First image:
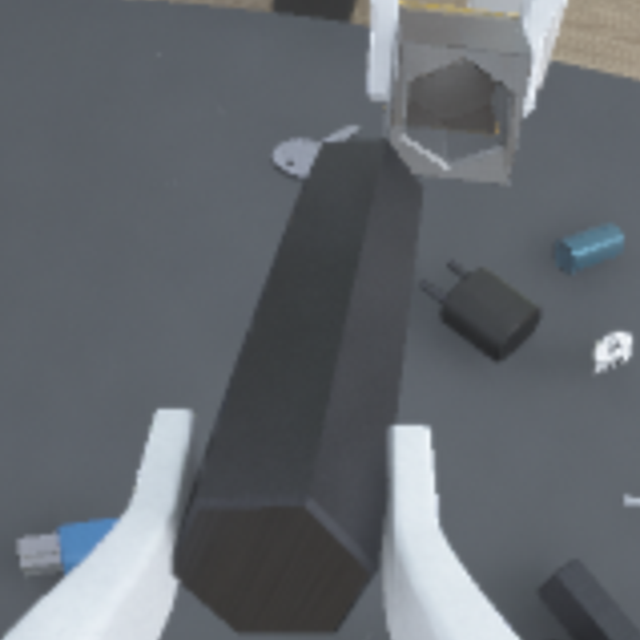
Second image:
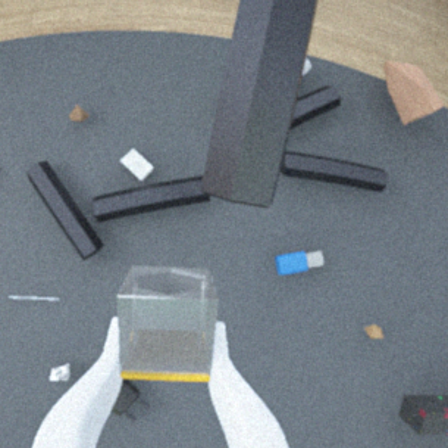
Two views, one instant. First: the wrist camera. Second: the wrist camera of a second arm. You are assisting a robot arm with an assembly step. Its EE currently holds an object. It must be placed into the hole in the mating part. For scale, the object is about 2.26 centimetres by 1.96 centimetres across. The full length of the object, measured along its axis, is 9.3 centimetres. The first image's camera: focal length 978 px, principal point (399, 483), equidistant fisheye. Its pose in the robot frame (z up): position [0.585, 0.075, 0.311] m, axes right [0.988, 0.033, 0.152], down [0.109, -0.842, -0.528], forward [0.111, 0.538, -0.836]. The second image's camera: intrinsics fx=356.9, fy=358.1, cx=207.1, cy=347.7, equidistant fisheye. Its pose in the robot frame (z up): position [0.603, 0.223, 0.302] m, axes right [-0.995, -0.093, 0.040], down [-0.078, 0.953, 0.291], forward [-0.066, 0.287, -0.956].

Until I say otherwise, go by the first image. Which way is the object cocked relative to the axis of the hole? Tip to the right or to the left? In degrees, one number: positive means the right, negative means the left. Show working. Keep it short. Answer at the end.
Tip at (360, 190)
50 mm back along its center line: (322, 341)
If it were straight, that would be at (355, 369)
The difference has a component of 29.2 px to the left
At about 7.31 px/mm, that's 29.2 / 7.31 = 4.0 mm
Its rear end leans asin(4.0 / 50) = 5° that way, so its tip points to the right
So: 5

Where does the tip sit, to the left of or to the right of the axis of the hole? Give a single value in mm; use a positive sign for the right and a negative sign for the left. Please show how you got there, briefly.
Tip at (360, 190), hole at (457, 115)
Gap along the axis ≈ 24.6 mm
Pushed straight in, it lands at (362, 130)
Its miss has a component of 95.3 px to the left
Scale that way ≈ 5.07 px/mm
Offset = 95.3 / 5.07 = 18.8 mm
So: -18.8

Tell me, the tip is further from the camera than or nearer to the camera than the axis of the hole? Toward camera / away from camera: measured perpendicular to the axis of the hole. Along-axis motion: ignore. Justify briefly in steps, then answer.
The first image: tip at (360, 190), hole at (457, 115)
The second image: tip at (237, 198), hole at (169, 280)
Let g be the gap along the axis, d the offset away from the first image's camera, and s the offset to the right in the first image
s ≈ -18.8 mm
In the first image it looks 10.4 mm out along the axis: 0.43 g + 0.9 d + 0.1 s = 10.4
In the second image it looks 24.9 mm out along the axis: 0.95 g + 0.3 d - 0.05 s = 24.9
Solving: g = 24.6 mm, d = 1.9 mm
So: Further

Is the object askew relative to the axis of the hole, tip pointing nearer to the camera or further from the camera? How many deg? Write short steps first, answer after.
Tip at (360, 190)
50 mm back along its center line: (322, 341)
If it were straight, that would be at (355, 369)
The difference has a component of 29.0 px nearer to the camera
At about 5.76 px/mm, that's 29.0 / 5.76 = 5.0 mm
Its rear end leans asin(5.0 / 50) = 6° that way, so its tip points further from the camera
So: Further, 6 degrees

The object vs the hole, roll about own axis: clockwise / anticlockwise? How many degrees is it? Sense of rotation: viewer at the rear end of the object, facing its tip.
Clockwise, 18 degrees
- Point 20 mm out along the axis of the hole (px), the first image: (464, 162)
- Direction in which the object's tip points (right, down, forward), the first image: [0.07, -0.65, 0.75]
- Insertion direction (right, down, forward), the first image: [-0.02, -0.72, 0.69]
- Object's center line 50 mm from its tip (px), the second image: (272, 36)
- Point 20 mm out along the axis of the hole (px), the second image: (173, 211)
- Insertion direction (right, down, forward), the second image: [-0.08, 0.88, 0.47]
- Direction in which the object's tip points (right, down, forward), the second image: [-0.18, 0.83, 0.53]
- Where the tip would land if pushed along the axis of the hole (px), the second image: (229, 278)
